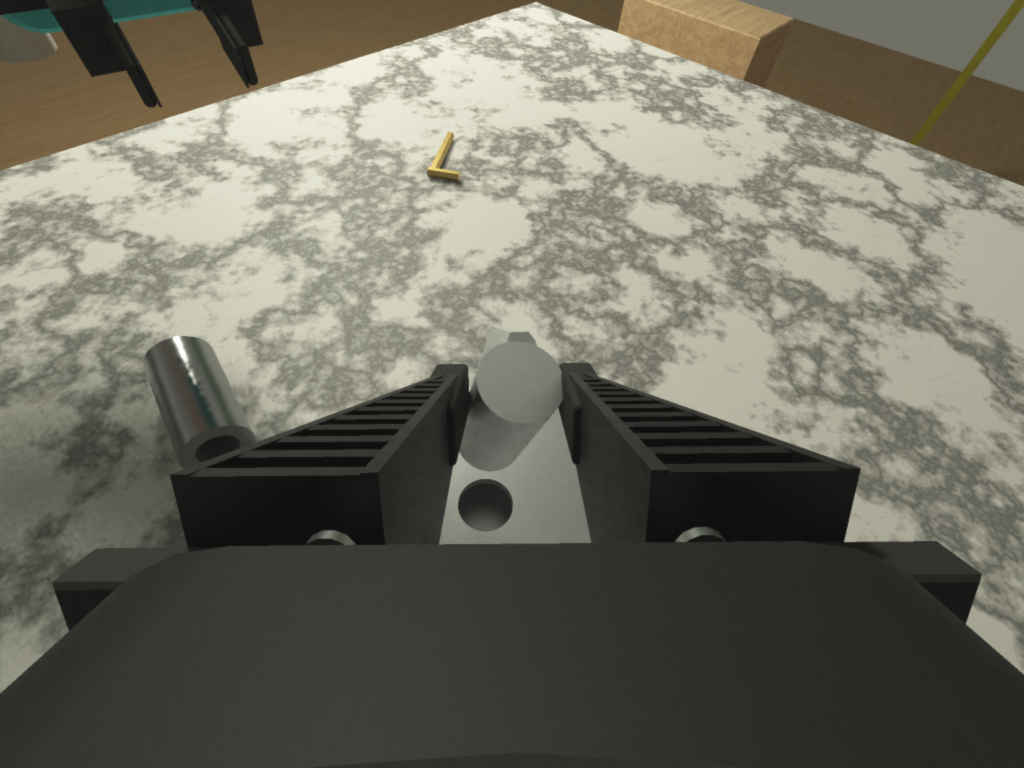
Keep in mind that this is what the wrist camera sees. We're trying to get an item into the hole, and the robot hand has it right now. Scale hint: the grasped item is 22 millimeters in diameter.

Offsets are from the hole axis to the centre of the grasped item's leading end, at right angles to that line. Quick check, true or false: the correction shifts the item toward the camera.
False
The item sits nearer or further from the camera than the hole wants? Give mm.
Nearer, 2.3 mm.
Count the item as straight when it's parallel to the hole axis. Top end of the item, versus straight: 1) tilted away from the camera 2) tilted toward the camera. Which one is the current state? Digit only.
2
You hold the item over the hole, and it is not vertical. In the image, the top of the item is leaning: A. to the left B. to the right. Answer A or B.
B
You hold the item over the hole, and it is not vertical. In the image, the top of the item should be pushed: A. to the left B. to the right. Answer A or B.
A
